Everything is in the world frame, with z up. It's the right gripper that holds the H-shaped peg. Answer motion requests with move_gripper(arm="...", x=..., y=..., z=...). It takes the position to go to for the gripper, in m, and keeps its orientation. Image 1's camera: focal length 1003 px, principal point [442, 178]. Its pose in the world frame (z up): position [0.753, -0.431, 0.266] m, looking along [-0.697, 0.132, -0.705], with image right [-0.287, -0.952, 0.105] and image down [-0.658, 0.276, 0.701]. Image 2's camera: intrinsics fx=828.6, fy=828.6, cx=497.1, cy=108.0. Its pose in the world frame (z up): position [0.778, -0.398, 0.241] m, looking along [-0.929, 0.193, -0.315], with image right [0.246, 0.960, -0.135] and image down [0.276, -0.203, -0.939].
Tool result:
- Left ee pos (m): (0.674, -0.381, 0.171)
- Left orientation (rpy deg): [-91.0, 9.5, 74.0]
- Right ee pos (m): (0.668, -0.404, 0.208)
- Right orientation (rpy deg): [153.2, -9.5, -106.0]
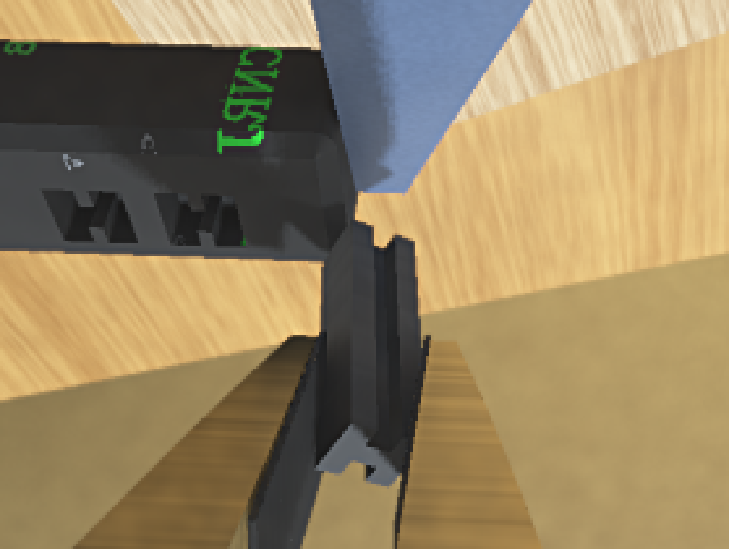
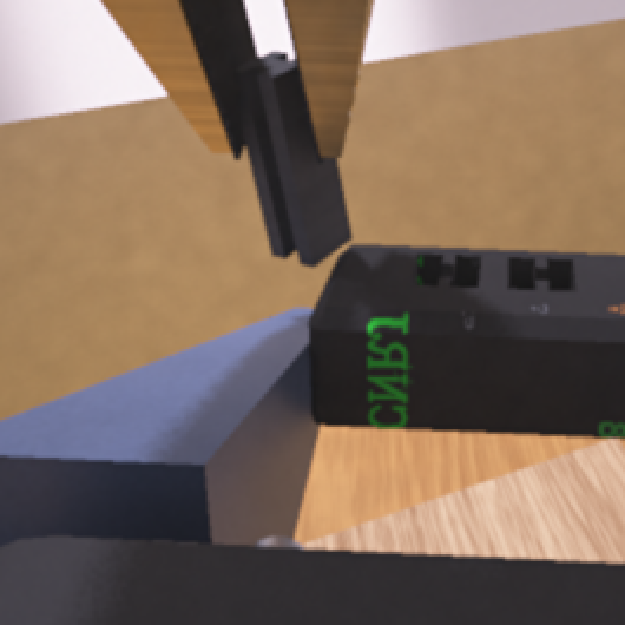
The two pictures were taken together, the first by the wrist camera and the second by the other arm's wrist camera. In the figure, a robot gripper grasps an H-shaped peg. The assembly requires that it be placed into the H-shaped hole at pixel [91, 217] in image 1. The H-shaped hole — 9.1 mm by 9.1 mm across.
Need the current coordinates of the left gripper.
(0.674, -0.381, 0.171)

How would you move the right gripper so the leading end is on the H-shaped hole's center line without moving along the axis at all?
move_gripper(arm="right", x=0.680, y=-0.375, z=0.203)
